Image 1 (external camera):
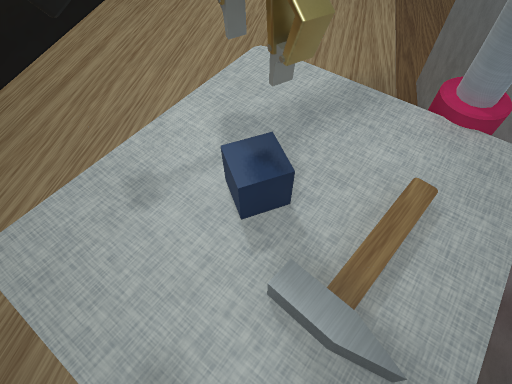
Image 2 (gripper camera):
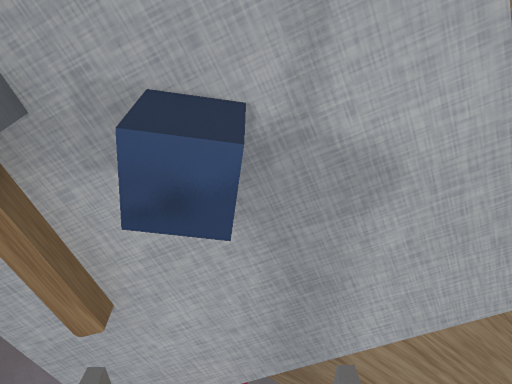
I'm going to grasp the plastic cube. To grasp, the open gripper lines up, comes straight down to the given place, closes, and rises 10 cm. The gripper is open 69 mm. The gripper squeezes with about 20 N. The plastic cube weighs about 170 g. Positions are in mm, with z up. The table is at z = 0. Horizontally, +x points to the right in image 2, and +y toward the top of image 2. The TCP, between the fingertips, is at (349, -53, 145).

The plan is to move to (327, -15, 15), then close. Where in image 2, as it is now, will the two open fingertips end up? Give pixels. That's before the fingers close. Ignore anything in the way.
(132, 115) and (257, 115)

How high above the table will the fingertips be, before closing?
15 mm

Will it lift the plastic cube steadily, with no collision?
Yes.
